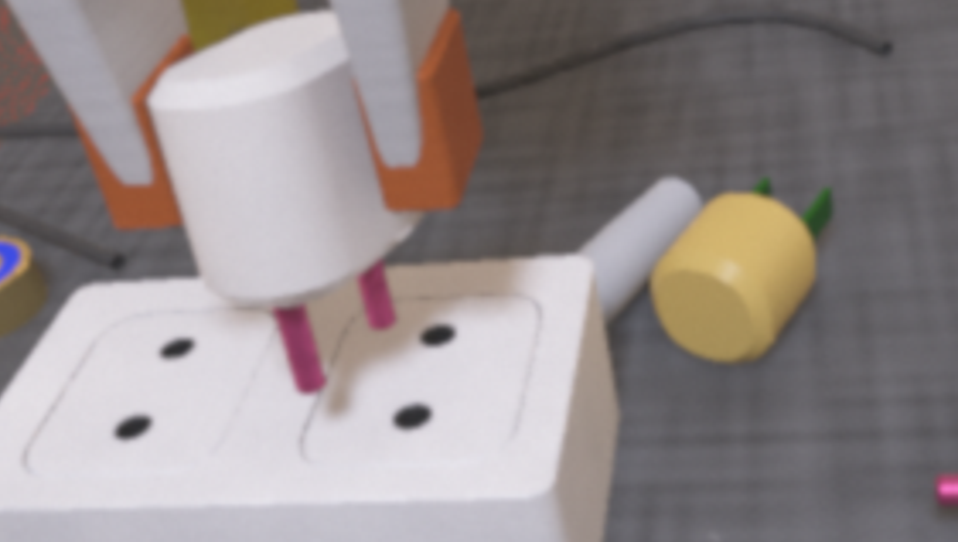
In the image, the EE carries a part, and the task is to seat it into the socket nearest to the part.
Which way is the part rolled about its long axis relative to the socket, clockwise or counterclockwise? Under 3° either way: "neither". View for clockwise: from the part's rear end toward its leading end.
Clockwise
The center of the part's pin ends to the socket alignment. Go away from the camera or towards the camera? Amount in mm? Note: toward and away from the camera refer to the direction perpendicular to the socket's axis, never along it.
Away, 2 mm
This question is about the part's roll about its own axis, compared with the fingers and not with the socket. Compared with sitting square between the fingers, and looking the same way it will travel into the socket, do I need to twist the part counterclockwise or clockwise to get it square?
counterclockwise
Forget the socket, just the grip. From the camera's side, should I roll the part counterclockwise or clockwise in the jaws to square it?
counterclockwise
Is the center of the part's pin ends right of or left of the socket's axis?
Left
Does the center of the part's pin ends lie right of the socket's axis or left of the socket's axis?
Left
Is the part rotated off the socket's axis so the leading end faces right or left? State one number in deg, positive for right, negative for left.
-2
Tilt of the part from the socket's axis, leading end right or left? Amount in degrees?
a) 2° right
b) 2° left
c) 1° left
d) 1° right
b
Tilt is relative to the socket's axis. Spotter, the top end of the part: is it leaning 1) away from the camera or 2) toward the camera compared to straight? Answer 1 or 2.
1
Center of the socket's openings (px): (425,374)
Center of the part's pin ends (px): (349,356)
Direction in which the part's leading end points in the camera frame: [0.17, 0.90, 0.41]
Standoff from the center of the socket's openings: 9 mm
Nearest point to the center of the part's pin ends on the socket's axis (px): (412,328)
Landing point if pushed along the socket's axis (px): (363,402)
